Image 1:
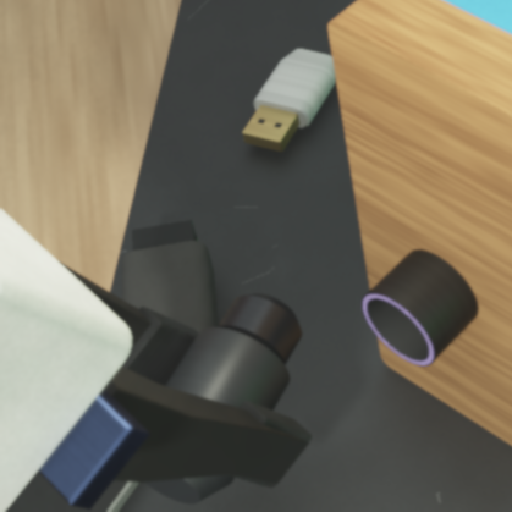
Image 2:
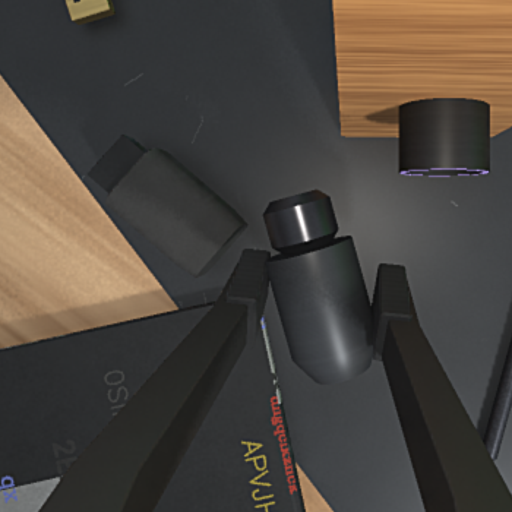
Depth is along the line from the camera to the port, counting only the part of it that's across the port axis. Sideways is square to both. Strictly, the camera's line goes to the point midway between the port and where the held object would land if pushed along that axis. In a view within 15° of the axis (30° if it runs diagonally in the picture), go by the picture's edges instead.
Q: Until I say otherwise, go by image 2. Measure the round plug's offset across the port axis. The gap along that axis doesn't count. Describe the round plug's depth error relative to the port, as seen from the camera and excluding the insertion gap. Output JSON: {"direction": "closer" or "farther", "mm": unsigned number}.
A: {"direction": "farther", "mm": 14}
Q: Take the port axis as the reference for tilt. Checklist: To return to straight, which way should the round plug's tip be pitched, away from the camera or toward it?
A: The tip should be pitched 4° away from the camera.
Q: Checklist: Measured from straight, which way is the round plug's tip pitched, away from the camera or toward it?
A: The tip is pitched 4° toward the camera.
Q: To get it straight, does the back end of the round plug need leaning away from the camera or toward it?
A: Toward the camera
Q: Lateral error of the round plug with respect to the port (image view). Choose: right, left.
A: Left
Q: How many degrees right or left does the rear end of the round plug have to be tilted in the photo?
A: 15° left.
